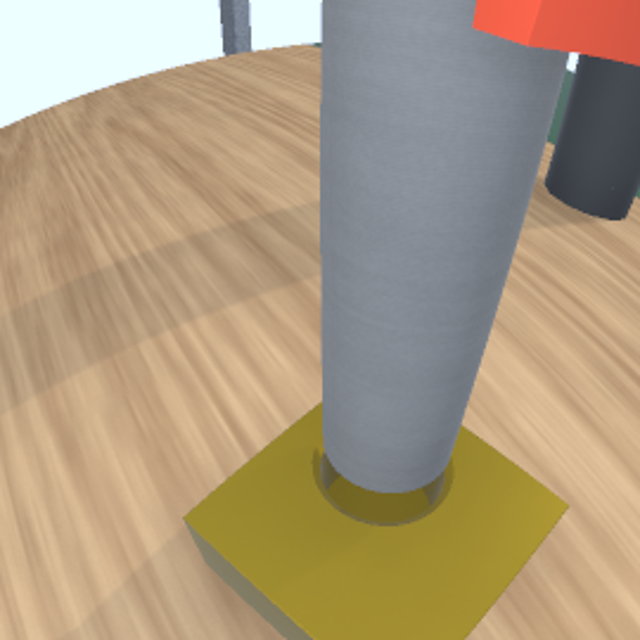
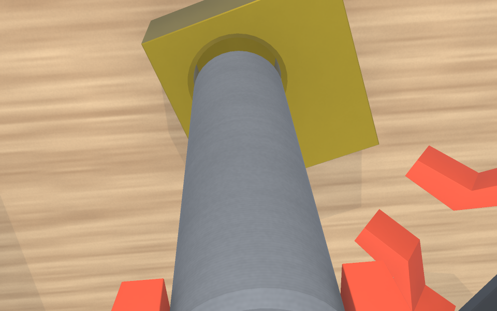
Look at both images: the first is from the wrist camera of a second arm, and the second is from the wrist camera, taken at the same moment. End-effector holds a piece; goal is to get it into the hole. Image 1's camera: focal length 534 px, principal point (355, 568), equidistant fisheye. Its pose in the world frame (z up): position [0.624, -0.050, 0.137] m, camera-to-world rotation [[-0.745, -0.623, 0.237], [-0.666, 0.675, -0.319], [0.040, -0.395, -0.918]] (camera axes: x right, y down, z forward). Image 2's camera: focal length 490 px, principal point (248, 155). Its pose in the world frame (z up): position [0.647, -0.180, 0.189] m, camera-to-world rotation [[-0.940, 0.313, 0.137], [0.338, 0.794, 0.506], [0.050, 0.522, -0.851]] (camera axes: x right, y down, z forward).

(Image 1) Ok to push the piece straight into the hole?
Yes. It's lined up and straight, so slide it straight in.
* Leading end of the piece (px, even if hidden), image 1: (387, 443)
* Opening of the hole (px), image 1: (383, 463)
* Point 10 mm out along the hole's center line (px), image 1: (387, 439)
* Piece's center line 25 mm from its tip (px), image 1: (398, 369)
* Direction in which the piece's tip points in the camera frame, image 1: [-0.04, 0.39, 0.92]
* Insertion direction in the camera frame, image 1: [-0.04, 0.40, 0.92]
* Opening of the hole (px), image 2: (237, 82)
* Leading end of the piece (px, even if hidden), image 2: (238, 91)
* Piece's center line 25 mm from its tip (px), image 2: (241, 126)
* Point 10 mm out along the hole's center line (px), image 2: (238, 94)
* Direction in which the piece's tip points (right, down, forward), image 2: [-0.05, -0.52, 0.85]
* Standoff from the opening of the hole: 8 mm
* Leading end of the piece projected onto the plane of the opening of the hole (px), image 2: (237, 82)
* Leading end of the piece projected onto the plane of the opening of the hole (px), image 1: (384, 463)
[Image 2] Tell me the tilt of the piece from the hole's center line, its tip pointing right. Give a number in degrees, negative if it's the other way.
0
